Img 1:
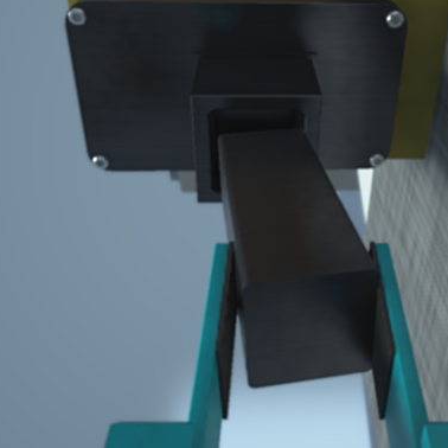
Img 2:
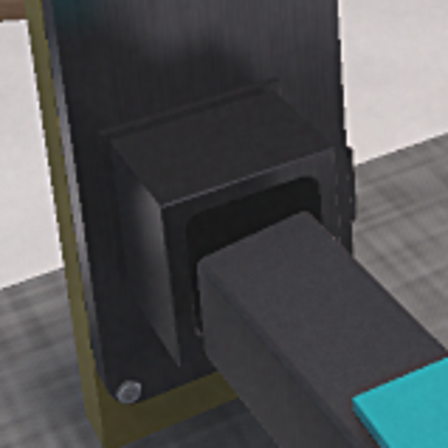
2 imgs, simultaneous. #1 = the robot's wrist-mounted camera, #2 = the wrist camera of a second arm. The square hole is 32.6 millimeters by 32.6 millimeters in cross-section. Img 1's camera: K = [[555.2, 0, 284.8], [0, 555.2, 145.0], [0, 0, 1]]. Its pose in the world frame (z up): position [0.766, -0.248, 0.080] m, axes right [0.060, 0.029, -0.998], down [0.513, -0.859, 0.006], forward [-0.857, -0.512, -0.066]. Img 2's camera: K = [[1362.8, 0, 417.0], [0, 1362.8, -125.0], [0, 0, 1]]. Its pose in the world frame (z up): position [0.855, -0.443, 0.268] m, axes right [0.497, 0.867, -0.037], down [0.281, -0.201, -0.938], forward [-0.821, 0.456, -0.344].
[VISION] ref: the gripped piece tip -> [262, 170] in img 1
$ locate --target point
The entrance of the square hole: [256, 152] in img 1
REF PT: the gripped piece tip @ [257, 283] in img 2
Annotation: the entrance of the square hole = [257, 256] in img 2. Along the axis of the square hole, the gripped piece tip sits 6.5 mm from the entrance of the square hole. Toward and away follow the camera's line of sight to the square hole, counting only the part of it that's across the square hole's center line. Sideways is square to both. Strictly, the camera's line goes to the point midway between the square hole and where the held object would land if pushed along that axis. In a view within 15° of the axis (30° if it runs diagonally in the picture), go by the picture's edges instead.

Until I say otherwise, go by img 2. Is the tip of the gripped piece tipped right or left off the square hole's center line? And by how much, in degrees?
left, 2.1°
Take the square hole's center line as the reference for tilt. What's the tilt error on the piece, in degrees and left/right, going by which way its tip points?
2.1° left
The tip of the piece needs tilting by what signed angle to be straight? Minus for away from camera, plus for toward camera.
-8.2°
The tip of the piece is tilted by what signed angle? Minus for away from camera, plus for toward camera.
+8.2°
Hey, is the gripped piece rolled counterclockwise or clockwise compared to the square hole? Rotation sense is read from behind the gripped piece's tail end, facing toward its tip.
counterclockwise
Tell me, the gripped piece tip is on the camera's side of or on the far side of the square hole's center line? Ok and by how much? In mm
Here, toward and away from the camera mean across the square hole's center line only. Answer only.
0 mm
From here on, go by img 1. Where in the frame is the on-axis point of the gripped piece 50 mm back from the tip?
[289, 255]
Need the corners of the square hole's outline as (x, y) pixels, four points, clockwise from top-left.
[207, 110], [305, 110], [301, 190], [211, 191]
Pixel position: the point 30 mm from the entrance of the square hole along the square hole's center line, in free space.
[258, 203]
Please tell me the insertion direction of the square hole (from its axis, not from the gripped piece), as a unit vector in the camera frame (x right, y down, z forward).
[-0.06, -0.50, 0.87]
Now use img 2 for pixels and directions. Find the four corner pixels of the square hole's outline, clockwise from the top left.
[185, 219], [316, 174], [324, 290], [198, 340]
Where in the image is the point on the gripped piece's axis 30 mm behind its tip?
[330, 364]
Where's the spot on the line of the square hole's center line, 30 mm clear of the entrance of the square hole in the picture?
[316, 327]
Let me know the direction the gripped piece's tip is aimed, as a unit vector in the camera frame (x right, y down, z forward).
[-0.60, -0.36, 0.72]
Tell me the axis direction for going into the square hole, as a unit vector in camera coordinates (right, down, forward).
[-0.51, -0.28, 0.81]
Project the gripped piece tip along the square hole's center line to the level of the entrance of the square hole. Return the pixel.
[245, 268]
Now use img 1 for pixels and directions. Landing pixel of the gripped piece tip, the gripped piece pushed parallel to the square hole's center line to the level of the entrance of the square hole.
[262, 160]
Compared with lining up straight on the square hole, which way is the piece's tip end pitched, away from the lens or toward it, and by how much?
Away from the lens, 5.4°
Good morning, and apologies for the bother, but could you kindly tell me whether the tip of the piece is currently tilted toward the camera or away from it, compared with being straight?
Away
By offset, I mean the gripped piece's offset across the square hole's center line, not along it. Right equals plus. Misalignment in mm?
2 mm
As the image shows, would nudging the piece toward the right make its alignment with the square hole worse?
Yes
